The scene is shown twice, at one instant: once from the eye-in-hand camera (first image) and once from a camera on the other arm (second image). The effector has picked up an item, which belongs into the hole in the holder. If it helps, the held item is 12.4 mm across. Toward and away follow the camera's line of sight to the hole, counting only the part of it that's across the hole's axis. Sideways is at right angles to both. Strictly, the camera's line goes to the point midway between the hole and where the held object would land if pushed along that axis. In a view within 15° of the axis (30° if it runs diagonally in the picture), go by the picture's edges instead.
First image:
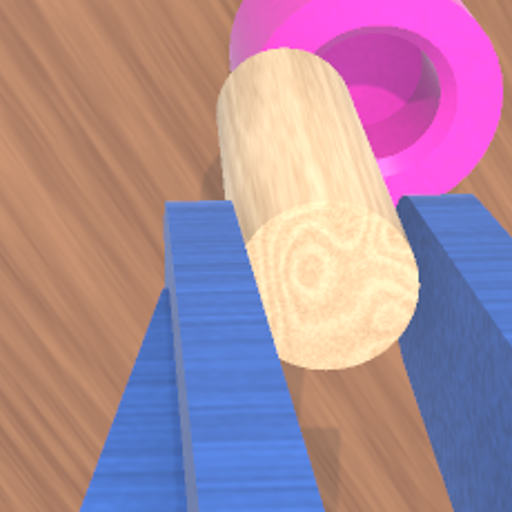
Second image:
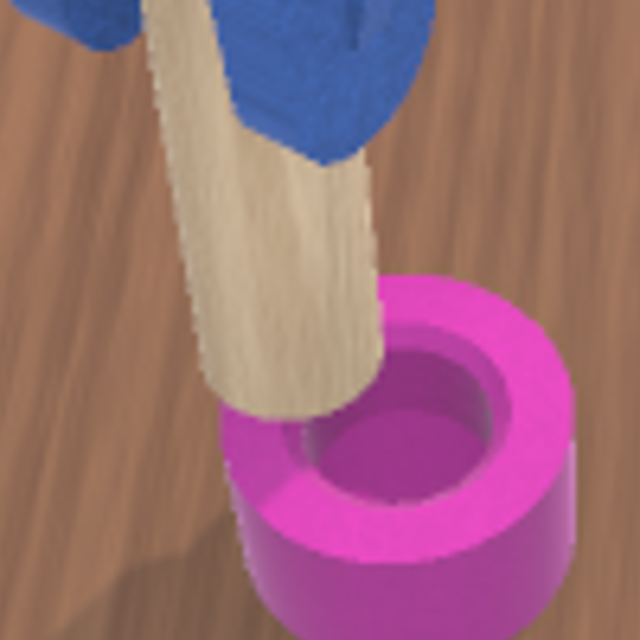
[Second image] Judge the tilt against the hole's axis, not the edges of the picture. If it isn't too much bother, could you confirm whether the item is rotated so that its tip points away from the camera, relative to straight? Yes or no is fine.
No
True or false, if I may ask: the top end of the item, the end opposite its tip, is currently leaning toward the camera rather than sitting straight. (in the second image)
False
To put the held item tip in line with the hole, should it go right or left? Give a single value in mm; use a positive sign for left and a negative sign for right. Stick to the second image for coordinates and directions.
-6
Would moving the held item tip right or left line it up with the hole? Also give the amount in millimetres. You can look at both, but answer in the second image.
6 mm right
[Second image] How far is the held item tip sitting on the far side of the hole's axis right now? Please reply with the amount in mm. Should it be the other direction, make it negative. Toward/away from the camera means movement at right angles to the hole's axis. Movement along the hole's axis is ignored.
6
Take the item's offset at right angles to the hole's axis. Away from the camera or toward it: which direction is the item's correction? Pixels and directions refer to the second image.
Toward the camera.
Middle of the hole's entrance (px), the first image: (374, 103)
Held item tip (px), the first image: (283, 112)
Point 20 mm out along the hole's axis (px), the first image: (425, 205)
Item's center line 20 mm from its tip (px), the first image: (303, 193)
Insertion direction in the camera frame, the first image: [-0.01, -0.33, 0.95]
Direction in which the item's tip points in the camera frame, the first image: [0.06, -0.23, 0.97]
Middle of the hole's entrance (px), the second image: (396, 413)
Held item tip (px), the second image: (292, 352)
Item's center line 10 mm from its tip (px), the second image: (278, 246)
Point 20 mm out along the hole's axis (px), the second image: (373, 223)
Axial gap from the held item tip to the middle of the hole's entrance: 1 mm
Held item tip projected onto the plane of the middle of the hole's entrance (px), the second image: (293, 360)
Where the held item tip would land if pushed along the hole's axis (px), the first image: (282, 108)
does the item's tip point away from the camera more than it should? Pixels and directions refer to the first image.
yes
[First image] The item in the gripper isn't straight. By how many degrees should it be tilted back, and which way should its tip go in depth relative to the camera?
7°, tip toward the camera
